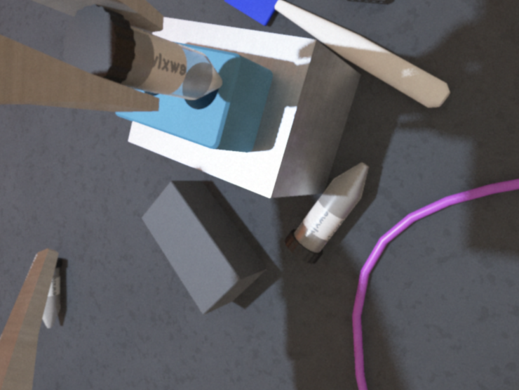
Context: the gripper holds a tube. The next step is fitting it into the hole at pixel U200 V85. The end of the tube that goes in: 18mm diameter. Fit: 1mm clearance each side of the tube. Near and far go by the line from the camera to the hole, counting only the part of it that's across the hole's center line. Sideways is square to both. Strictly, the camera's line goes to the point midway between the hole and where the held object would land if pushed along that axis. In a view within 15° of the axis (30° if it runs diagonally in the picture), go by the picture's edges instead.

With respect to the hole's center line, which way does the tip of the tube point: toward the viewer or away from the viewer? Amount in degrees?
1° away
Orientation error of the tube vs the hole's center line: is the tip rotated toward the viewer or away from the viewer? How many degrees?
1° away
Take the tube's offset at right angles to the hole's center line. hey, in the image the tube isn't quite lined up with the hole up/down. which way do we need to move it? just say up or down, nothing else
down
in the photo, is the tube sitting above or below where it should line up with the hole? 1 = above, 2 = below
1
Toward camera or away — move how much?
9 mm away from the camera.
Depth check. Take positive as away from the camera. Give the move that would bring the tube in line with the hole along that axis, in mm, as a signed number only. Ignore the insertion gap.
+9
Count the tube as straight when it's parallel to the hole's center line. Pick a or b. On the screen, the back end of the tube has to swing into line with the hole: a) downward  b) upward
b
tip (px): (217, 82)
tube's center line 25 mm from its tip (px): (177, 71)
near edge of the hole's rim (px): (218, 92)
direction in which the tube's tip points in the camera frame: [0.53, -0.04, 0.85]
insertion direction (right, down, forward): [0.54, 0.00, 0.84]
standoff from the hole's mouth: 1 mm
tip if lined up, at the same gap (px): (198, 85)
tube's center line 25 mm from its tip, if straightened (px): (177, 68)
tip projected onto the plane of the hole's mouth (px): (219, 83)
